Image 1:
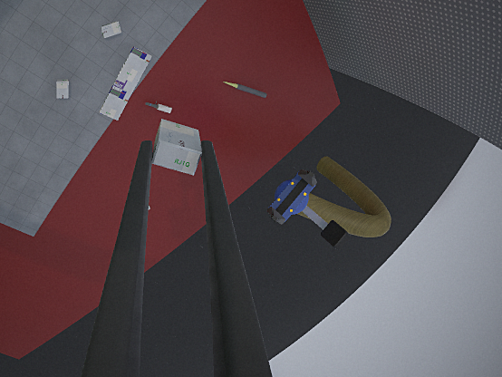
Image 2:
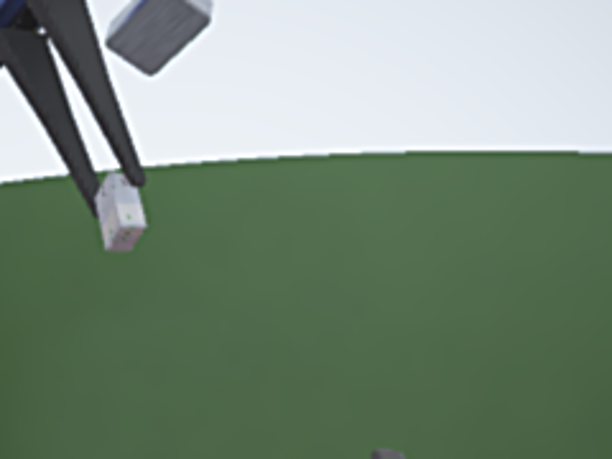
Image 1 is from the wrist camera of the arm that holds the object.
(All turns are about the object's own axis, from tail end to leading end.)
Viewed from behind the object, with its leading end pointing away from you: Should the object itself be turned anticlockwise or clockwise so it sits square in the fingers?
Anticlockwise
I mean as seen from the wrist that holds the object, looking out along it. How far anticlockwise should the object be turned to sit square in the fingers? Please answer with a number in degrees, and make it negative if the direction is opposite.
18
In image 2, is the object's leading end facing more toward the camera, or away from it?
Toward
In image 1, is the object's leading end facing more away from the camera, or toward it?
Away
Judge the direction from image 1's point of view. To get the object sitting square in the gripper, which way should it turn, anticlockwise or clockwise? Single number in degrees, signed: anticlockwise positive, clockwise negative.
18
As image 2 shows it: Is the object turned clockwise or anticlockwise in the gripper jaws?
Anticlockwise
